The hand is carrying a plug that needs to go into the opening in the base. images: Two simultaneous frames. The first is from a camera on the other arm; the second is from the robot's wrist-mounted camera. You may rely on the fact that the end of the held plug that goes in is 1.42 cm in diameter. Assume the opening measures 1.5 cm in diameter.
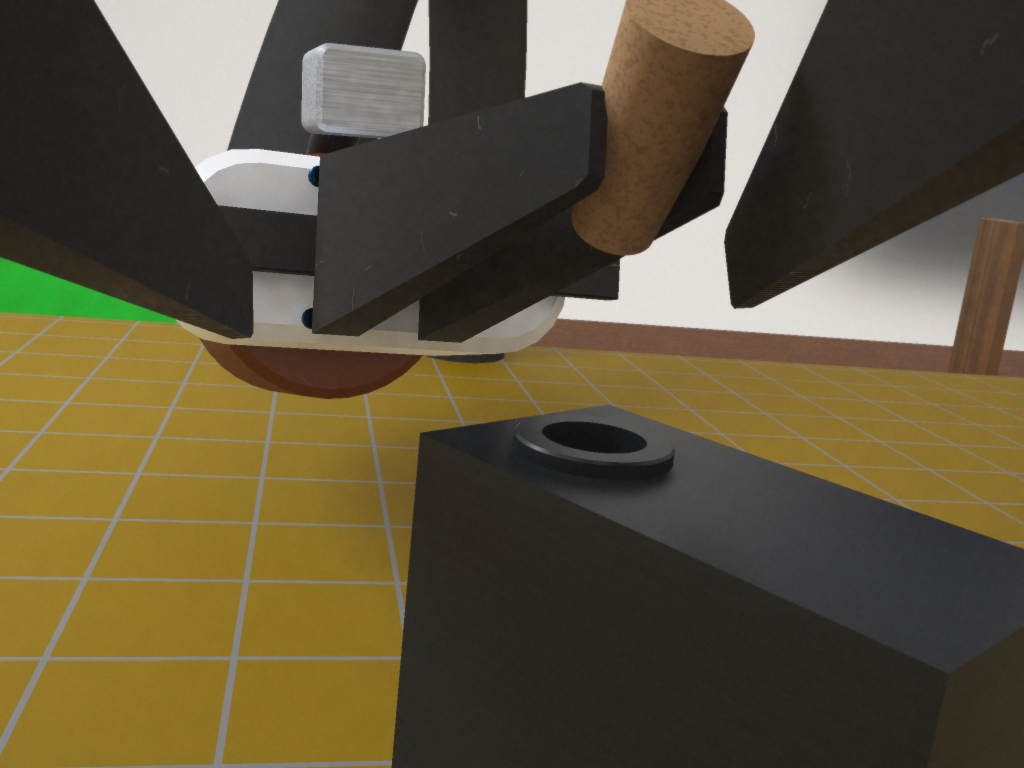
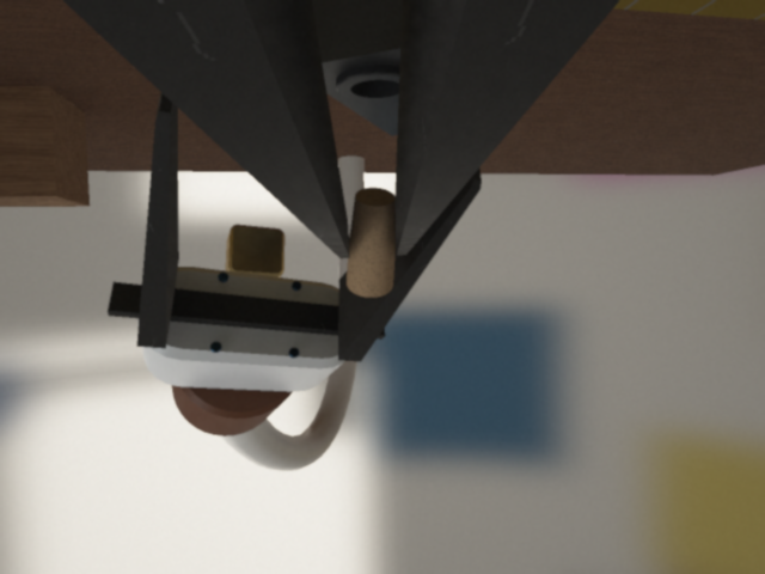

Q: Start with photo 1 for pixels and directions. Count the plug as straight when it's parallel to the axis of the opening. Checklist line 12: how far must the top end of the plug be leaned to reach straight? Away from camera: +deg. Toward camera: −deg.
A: 34°

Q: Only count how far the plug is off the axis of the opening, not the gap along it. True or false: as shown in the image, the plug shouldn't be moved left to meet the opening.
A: True

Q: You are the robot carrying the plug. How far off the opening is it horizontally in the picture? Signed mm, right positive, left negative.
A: -1.1 mm

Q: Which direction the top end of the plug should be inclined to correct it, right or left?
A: It should be inclined to the left.

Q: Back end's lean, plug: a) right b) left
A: a
